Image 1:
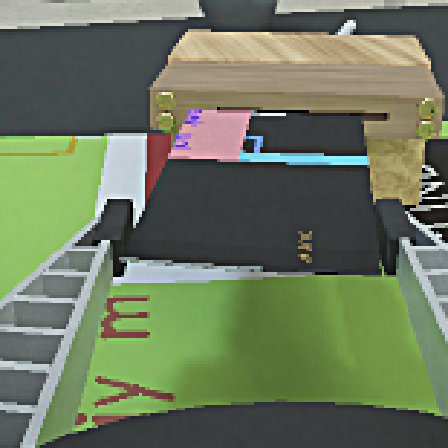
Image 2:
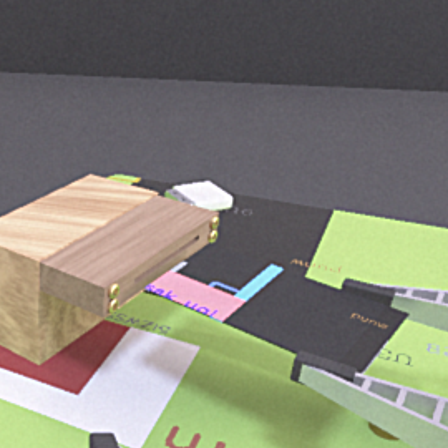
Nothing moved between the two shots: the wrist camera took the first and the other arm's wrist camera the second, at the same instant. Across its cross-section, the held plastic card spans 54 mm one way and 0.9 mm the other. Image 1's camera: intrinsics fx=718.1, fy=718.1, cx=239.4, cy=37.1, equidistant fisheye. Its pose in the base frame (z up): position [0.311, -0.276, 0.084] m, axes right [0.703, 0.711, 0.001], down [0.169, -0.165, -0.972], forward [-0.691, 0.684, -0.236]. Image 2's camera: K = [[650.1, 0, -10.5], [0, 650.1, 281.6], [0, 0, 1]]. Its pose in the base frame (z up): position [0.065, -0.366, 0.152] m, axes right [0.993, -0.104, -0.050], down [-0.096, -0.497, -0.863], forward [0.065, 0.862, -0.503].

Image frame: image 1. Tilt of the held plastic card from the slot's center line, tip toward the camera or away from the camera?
toward
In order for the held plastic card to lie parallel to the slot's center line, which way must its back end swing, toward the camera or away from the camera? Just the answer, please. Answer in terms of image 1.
toward
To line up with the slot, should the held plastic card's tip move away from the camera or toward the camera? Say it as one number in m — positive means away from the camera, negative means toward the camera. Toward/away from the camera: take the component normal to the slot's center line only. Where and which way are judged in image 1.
0.0030
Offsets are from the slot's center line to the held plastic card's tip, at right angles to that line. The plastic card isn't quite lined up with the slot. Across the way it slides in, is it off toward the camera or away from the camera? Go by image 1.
toward
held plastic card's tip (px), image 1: (275, 113)
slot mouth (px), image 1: (302, 114)
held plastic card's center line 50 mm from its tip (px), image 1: (263, 188)
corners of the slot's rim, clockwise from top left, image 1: (216, 107), (388, 112), (387, 121), (217, 116)
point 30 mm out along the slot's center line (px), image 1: (300, 150)
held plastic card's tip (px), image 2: (178, 264)
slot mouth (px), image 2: (168, 258)
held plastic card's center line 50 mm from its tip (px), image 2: (288, 307)
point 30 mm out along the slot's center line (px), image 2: (228, 279)
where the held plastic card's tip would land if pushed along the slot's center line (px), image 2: (159, 258)
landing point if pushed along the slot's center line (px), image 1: (277, 103)
